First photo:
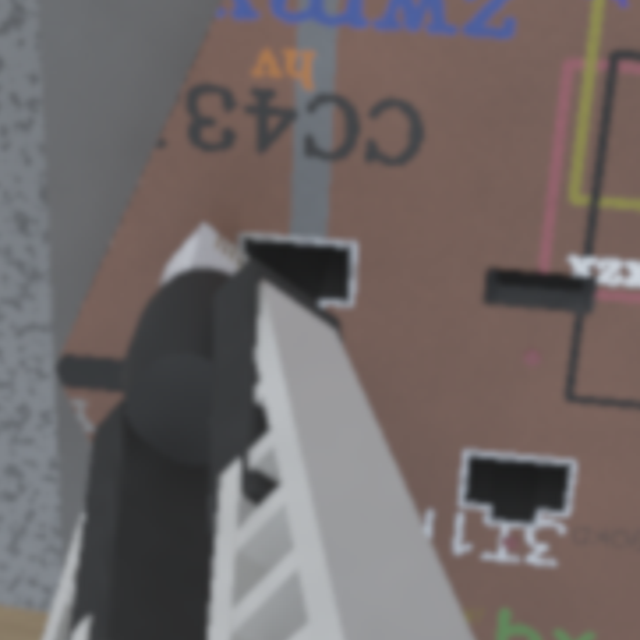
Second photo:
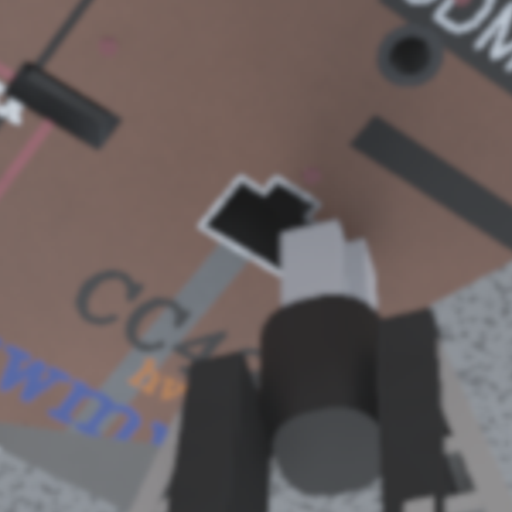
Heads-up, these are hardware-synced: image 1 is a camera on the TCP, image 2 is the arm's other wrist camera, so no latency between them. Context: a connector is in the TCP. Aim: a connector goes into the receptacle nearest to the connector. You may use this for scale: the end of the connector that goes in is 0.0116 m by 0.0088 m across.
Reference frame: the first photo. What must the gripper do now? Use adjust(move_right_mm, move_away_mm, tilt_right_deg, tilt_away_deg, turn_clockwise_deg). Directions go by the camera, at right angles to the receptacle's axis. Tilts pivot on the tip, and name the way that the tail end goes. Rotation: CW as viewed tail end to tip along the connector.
adjust(7.5, -2.1, -1, 6, -37)
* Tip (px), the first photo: (226, 274)
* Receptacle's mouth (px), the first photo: (297, 269)
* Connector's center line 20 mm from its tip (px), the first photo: (205, 352)
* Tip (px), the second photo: (322, 265)
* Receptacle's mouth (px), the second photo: (265, 229)
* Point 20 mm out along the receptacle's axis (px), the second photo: (282, 326)
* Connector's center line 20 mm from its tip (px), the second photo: (327, 374)
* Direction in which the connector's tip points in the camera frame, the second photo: [-0.05, -0.61, 0.79]
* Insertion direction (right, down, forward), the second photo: [-0.15, -0.56, 0.82]
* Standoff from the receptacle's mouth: 1.6 mm
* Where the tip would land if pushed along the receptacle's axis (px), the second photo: (321, 258)
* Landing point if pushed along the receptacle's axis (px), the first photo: (228, 267)

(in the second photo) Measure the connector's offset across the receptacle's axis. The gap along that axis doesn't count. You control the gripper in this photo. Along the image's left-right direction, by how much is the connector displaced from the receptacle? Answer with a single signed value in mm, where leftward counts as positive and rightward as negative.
-5.6 mm

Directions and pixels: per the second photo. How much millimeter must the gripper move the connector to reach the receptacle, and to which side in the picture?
5.6 mm to the left
